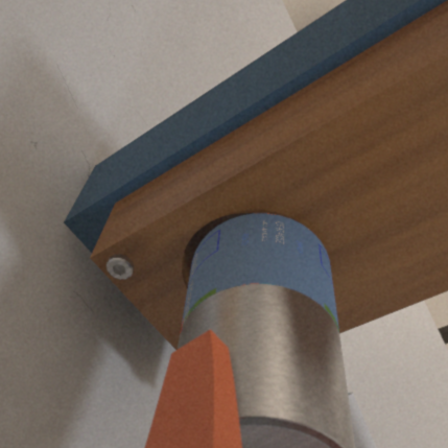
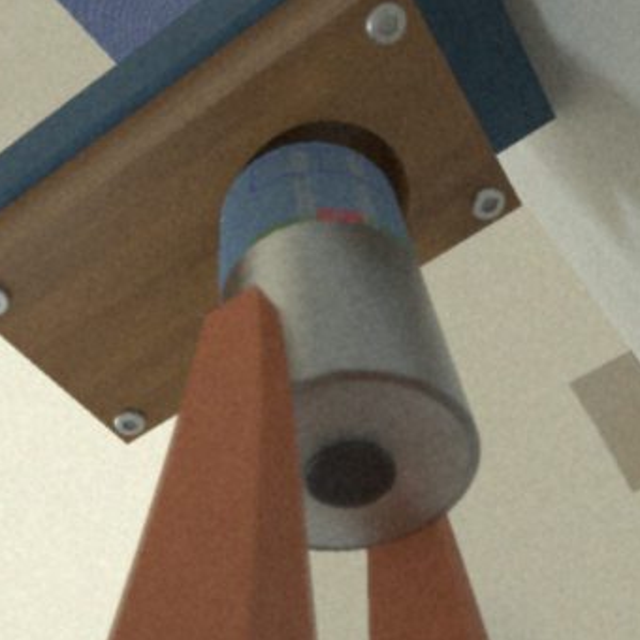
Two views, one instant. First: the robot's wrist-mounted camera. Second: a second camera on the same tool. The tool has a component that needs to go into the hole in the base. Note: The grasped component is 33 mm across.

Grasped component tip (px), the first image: (260, 275)
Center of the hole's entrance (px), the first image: (249, 273)
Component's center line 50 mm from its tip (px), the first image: (258, 435)
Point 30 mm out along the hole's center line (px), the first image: (238, 359)
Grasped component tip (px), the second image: (309, 224)
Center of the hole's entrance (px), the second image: (322, 207)
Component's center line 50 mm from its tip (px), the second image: (339, 410)
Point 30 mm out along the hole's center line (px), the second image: (351, 292)
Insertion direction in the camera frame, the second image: [-0.11, -0.57, 0.81]
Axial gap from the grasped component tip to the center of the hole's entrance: 3.0 mm
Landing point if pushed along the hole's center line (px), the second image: (307, 217)
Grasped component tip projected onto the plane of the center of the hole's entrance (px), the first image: (261, 267)
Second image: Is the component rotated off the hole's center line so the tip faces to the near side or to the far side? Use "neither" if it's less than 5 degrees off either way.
neither
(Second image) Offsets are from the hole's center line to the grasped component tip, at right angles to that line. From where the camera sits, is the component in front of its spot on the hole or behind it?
behind
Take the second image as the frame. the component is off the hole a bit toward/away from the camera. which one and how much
away, 1.1 mm
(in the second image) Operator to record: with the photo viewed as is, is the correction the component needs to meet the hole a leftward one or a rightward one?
Rightward
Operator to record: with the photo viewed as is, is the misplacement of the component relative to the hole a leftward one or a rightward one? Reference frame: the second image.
Leftward
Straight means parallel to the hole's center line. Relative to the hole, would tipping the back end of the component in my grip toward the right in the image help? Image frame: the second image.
Yes
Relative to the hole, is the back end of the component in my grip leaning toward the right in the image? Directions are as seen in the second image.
No
